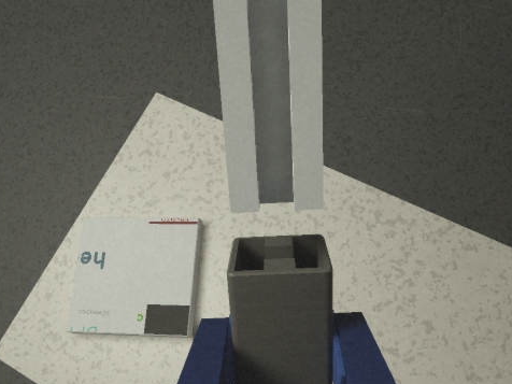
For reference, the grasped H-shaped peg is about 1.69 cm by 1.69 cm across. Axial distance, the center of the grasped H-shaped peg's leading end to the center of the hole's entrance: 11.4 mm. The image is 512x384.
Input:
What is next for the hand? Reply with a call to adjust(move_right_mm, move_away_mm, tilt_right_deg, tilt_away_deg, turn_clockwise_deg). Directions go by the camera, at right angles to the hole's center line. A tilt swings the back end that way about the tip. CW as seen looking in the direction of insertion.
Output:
adjust(0.0, 0.0, 0, 0, 0)
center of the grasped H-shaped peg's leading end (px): (276, 198)
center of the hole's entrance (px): (278, 252)
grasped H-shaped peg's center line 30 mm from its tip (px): (268, 32)
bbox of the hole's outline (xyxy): [234, 236, 324, 270]
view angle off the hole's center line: 68 degrees
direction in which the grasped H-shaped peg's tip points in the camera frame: [0.04, 0.92, 0.39]
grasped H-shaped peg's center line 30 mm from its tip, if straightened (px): (269, 32)
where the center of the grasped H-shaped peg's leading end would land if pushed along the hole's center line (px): (278, 252)
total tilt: 0 degrees
